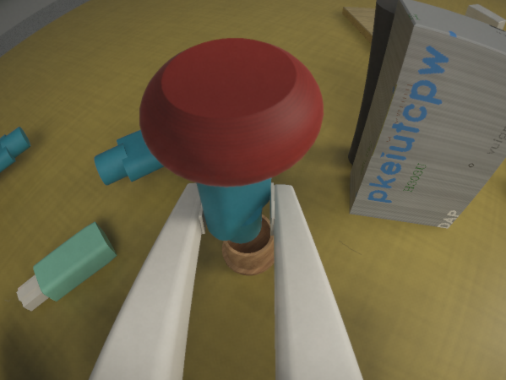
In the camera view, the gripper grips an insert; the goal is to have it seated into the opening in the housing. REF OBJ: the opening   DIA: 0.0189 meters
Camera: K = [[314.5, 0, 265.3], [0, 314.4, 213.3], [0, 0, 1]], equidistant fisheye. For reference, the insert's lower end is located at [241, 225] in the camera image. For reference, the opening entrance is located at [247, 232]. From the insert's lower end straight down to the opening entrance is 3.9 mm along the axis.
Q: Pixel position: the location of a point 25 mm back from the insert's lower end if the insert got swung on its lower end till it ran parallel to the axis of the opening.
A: [235, 188]
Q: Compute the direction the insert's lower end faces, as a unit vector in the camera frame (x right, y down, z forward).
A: [-0.03, 0.46, 0.89]
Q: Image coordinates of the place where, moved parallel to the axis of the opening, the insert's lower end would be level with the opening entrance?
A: [241, 230]
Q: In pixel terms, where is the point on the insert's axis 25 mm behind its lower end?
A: [238, 193]
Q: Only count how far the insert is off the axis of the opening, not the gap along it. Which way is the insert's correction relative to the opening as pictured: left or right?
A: Right
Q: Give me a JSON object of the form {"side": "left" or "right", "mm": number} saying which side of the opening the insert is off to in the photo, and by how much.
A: {"side": "left", "mm": 2.4}
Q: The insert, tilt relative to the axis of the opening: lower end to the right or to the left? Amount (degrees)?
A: 1 deg left
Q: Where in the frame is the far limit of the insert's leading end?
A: [239, 208]
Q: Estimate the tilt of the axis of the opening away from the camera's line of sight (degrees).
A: 29
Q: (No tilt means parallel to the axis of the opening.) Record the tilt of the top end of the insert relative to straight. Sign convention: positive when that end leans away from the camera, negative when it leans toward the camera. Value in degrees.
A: -5°
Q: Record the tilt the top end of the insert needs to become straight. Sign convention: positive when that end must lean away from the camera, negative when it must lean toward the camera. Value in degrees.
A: 5°
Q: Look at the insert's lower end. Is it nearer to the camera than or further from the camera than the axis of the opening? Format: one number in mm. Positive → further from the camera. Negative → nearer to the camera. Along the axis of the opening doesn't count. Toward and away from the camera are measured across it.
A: +1.6
